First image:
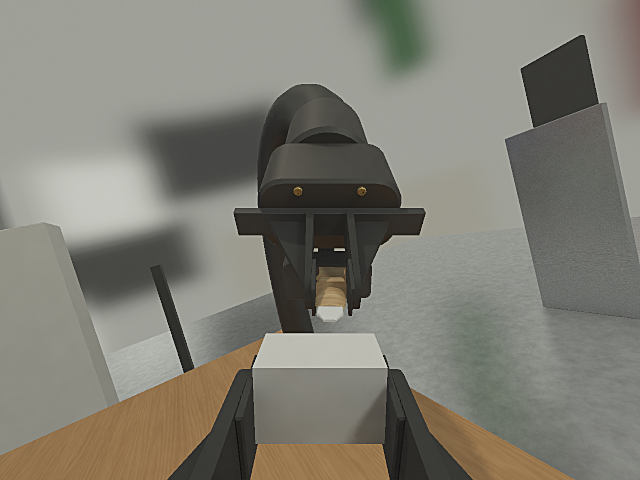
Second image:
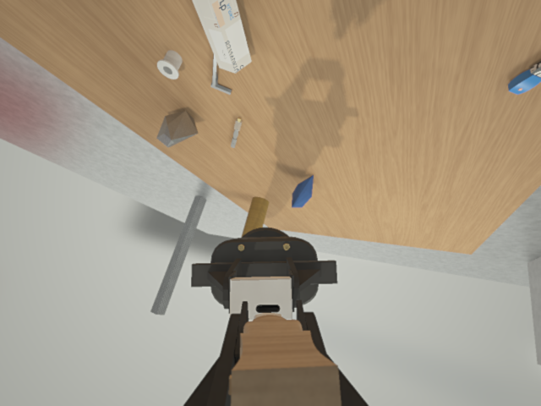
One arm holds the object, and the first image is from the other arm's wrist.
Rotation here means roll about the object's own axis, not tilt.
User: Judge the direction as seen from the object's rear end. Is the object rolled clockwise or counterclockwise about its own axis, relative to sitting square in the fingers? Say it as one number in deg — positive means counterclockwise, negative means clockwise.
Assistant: 0.0
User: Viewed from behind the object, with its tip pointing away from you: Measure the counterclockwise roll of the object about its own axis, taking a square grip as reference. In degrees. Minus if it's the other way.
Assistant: 0.0
